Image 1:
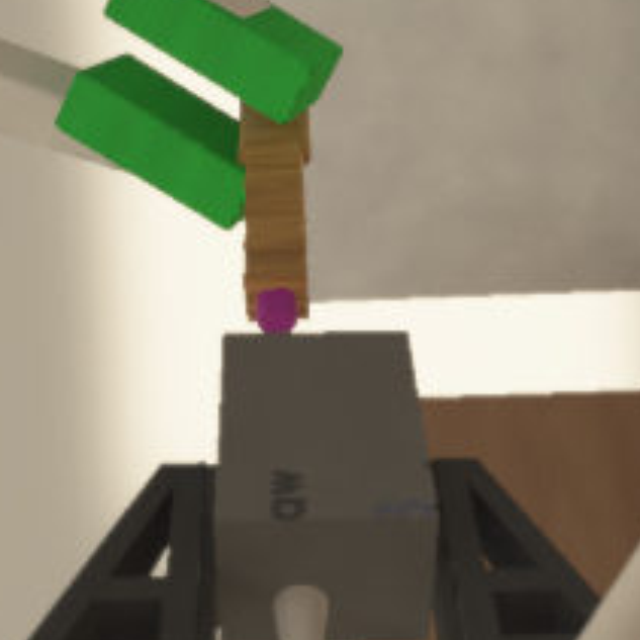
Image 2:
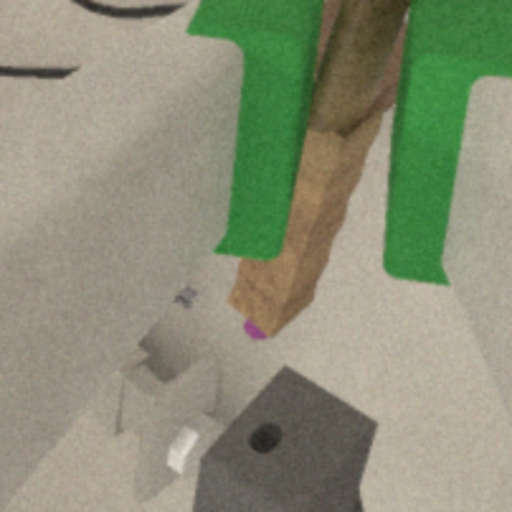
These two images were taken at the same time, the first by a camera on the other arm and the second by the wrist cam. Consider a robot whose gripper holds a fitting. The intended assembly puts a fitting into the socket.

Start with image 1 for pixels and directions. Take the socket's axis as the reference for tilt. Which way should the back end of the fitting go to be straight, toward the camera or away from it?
Away from the camera, by 6°.

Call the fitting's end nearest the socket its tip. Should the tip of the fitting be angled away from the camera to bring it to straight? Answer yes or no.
no

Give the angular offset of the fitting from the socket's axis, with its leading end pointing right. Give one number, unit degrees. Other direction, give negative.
0

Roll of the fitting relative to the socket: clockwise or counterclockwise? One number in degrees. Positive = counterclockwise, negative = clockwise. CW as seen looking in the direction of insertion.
-4

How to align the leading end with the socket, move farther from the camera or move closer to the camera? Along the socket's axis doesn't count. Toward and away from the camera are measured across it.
Closer

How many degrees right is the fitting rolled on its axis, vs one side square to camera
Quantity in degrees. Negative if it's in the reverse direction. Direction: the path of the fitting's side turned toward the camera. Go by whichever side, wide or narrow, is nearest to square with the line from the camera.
-4

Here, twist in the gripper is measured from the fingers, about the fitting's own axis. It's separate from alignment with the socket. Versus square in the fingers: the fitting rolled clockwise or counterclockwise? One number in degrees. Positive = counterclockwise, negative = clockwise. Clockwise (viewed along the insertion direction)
-31
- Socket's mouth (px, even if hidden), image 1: (294, 408)
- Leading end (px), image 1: (277, 323)
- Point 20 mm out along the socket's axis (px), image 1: (291, 320)
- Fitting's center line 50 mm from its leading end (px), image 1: (274, 134)
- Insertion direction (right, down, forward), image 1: [0.07, 0.59, -0.81]
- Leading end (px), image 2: (261, 325)
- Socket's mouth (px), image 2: (266, 438)
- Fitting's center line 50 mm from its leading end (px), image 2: (357, 55)
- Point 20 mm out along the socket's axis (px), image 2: (284, 350)
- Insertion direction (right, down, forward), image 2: [-0.14, 0.73, 0.67]
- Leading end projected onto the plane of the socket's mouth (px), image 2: (240, 435)
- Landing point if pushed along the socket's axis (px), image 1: (278, 429)
